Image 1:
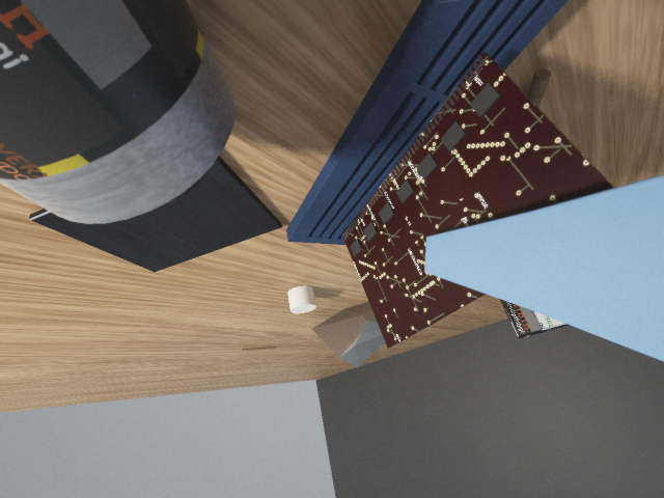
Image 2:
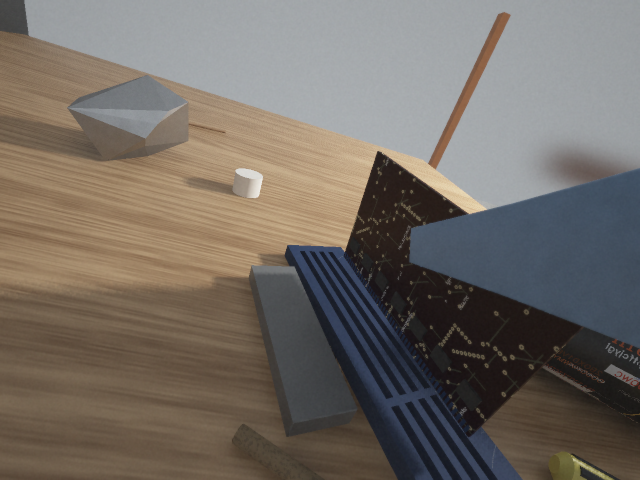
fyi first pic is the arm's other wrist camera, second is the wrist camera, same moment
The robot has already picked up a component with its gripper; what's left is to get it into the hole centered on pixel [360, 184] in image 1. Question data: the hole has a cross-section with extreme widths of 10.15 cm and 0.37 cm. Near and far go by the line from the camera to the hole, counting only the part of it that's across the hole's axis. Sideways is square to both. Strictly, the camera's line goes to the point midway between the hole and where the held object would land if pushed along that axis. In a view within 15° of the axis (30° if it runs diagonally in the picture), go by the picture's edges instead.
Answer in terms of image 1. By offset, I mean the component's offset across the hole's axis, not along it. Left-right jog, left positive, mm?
17 mm
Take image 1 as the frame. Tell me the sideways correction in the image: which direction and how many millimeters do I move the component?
Left, 17 mm
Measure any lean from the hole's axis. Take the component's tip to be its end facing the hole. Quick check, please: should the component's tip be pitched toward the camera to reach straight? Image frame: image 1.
No
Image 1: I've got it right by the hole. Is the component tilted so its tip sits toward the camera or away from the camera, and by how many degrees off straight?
Tip toward the camera, 2°
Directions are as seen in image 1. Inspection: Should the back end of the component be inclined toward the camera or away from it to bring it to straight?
The back end should be inclined 2° toward the camera.
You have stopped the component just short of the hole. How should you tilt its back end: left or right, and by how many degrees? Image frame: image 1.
Left, 6°
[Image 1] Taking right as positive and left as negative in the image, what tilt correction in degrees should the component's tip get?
6°
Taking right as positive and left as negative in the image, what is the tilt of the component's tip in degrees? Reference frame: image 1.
-6°
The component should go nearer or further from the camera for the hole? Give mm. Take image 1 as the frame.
Further, 17 mm.
